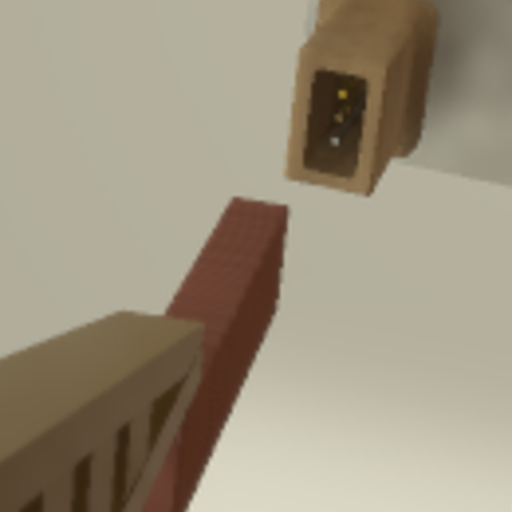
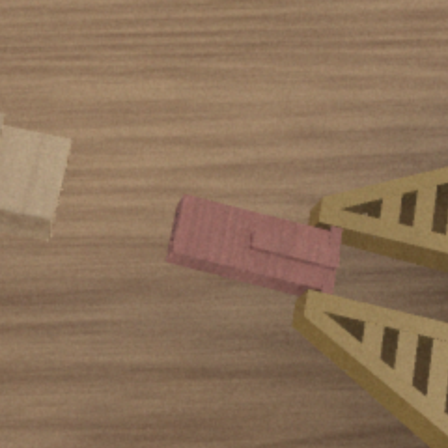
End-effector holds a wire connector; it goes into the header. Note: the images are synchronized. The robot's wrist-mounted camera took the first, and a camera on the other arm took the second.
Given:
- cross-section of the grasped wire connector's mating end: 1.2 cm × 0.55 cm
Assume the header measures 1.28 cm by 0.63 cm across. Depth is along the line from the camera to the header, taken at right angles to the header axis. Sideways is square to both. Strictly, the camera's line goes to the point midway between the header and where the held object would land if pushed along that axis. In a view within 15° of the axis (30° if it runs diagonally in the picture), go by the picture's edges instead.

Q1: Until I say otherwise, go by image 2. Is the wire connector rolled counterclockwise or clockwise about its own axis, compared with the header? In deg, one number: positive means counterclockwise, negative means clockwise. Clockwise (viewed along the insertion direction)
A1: 0.0

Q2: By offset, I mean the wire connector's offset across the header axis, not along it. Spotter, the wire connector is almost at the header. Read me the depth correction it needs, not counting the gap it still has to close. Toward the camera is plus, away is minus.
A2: -2 mm

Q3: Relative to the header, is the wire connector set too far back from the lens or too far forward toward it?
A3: Too far forward toward the lens, 2 mm.

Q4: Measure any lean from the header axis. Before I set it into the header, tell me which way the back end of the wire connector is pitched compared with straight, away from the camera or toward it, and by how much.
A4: Away from the camera by 4.2°

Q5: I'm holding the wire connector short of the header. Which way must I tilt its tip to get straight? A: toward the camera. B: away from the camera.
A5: B

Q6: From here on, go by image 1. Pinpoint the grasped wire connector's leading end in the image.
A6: [255, 254]

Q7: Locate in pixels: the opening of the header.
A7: [335, 124]

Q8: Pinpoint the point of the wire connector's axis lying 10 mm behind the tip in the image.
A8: [220, 321]

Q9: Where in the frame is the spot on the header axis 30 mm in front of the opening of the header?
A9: [227, 283]

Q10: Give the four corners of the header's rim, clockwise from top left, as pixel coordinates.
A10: [314, 67], [369, 78], [355, 180], [301, 168]

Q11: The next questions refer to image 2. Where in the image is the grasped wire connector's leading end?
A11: [174, 227]

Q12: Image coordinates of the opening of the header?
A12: [60, 191]

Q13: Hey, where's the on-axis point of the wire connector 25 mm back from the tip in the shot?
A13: [305, 261]

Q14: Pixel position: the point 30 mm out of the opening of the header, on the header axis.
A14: [220, 225]

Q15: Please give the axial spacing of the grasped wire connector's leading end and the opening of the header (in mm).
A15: 22 mm

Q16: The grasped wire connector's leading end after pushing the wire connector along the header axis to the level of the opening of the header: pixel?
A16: [58, 202]

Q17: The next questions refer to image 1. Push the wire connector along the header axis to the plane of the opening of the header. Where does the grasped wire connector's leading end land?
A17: [328, 143]
